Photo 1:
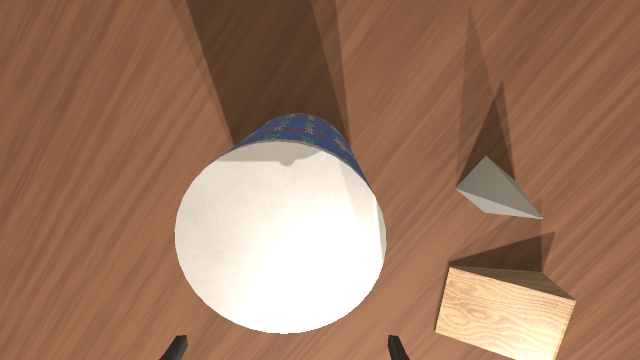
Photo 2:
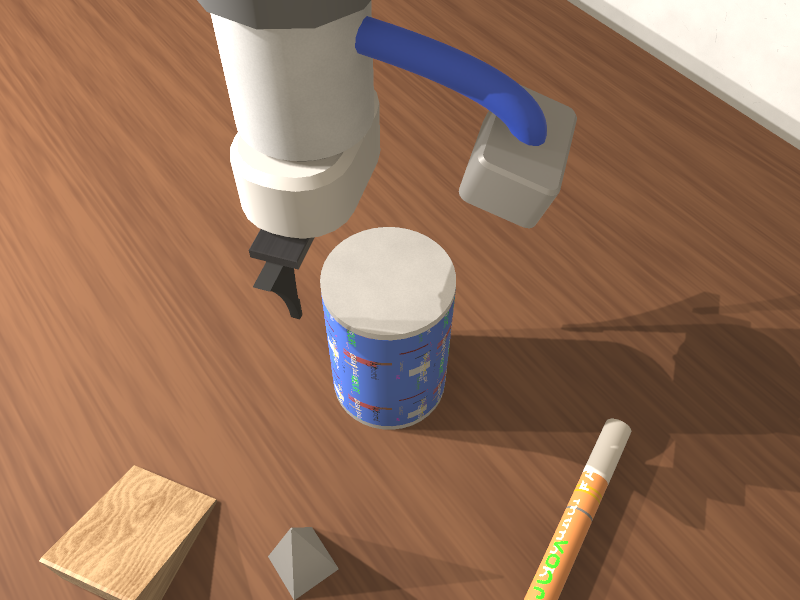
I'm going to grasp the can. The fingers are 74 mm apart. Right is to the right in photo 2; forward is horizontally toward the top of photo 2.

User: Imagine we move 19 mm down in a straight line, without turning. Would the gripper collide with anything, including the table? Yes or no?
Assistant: No
